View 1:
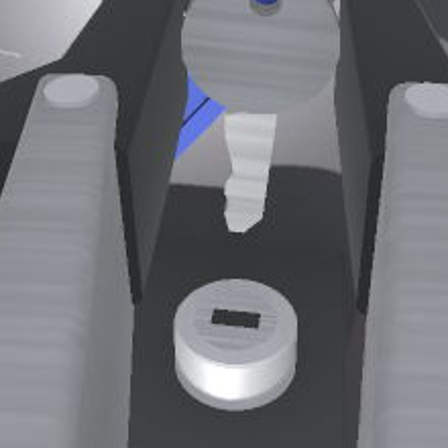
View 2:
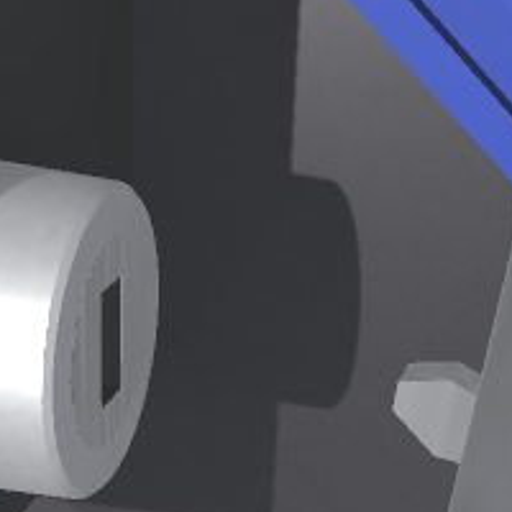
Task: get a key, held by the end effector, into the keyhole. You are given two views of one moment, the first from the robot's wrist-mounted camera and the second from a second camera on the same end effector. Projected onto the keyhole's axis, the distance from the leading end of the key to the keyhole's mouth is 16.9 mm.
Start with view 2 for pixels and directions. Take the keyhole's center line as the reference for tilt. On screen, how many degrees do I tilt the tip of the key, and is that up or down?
6.9°, down

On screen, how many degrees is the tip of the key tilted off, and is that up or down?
6.9°, up
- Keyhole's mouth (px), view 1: [235, 318]
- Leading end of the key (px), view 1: [237, 225]
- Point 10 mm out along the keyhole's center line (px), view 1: [236, 265]
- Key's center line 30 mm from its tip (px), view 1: [260, 40]
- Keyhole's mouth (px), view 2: [110, 342]
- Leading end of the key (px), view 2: [400, 386]
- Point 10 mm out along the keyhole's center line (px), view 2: [284, 369]
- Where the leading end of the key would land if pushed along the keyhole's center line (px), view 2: [111, 341]
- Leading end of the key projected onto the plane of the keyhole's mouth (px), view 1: [236, 317]
